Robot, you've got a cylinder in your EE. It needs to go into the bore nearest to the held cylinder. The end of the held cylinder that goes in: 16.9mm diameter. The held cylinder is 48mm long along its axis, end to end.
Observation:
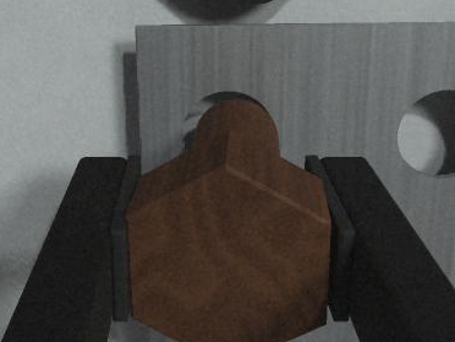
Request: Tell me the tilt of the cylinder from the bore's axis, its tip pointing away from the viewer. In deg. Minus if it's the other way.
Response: -1

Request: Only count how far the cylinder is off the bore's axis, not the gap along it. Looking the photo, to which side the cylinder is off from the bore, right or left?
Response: Right

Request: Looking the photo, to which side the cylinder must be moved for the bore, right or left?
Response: Left

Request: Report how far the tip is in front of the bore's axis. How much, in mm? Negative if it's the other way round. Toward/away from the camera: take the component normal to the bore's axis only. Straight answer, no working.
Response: -0.2

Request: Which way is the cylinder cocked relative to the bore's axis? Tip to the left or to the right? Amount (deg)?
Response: right, 3 degrees

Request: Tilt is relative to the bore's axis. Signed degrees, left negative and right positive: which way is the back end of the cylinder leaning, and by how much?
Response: -3°

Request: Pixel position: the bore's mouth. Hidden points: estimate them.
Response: (228, 135)

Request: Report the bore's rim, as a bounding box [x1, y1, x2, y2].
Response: [182, 91, 274, 177]

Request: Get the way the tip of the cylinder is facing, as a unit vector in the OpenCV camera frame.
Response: [0.09, -0.30, 0.95]

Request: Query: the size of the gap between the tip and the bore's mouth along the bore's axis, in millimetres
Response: 1.6 mm

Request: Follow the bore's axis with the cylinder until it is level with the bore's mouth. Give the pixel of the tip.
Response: (236, 136)

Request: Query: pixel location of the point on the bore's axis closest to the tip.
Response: (228, 138)

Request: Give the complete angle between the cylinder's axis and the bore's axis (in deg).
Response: 3 degrees

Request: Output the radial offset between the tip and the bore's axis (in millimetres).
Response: 1.6 mm
